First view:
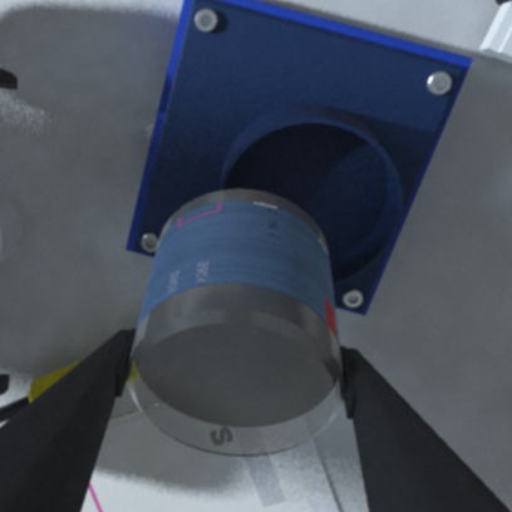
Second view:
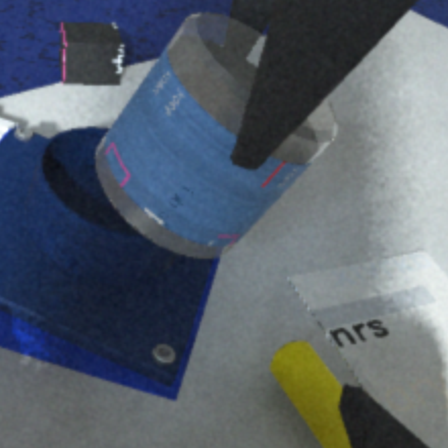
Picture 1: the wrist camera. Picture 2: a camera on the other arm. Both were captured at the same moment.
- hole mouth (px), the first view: (308,208)
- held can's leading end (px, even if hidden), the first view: (241,256)
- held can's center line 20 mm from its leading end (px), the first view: (238,306)
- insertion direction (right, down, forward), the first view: [0.11, -0.36, 0.93]
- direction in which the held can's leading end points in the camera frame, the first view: [0.11, -0.56, 0.82]
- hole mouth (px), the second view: (120,177)
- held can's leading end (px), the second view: (165,196)
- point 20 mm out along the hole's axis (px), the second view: (140,124)
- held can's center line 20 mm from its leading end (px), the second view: (205,146)
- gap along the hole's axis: 11.0 mm
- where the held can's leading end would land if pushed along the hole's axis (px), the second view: (152,224)
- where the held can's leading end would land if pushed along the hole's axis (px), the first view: (242,240)
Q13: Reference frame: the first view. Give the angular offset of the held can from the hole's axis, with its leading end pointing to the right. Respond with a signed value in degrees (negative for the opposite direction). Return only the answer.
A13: 1.6
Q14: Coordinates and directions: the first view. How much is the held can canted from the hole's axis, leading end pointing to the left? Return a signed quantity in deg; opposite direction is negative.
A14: -1.6
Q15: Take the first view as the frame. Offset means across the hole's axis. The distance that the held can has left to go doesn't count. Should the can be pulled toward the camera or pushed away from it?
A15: pulled
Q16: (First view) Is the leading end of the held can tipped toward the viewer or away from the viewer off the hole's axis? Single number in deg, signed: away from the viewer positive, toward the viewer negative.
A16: -13.1
